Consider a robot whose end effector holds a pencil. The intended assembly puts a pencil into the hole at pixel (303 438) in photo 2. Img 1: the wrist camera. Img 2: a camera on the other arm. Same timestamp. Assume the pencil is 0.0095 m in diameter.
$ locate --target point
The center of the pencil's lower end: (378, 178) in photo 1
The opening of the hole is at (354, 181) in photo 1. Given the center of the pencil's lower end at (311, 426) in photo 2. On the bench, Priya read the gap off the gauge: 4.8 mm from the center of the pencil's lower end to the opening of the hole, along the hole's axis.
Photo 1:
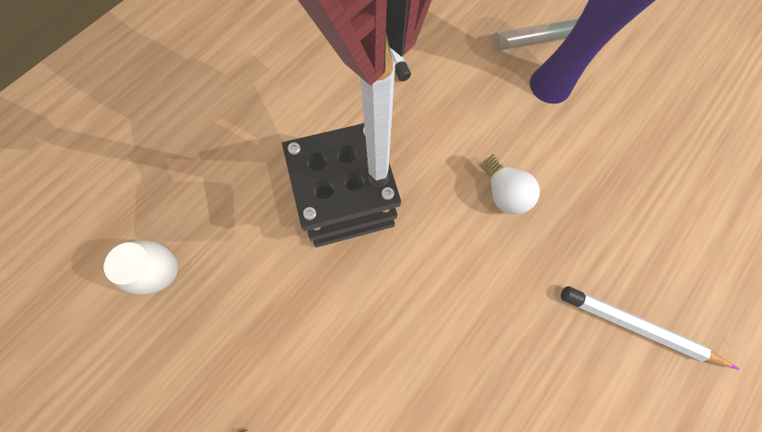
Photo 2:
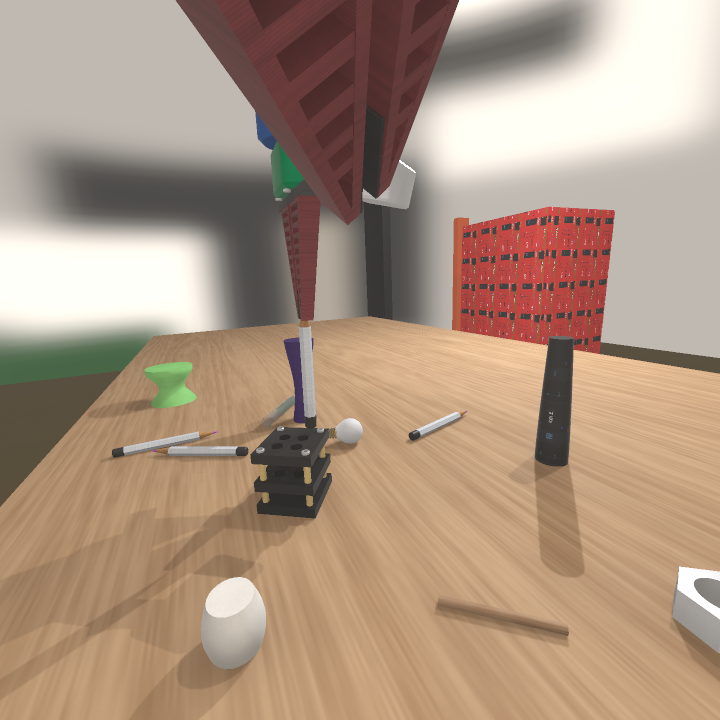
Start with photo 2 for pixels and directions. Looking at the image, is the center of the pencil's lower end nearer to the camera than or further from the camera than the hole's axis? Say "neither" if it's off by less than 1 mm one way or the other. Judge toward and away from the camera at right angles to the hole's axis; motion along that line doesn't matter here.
further
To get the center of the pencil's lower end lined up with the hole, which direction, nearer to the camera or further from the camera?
nearer
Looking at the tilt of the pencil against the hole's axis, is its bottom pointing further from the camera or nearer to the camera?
further
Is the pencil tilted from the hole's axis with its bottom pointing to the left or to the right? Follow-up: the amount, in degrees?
left, 1°
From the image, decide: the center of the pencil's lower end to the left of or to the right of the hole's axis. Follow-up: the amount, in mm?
right, 7.2 mm
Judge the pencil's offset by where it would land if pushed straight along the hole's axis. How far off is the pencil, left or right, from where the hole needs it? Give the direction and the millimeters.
7.2 mm right
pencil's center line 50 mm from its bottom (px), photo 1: (378, 130)
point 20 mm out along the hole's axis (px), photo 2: (301, 414)
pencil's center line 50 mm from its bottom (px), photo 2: (307, 369)
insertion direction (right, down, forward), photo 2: [0.05, 0.97, 0.22]
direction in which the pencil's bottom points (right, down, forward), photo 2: [0.02, 0.96, 0.27]
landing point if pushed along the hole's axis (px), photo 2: (311, 432)
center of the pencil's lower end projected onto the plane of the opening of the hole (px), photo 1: (378, 182)
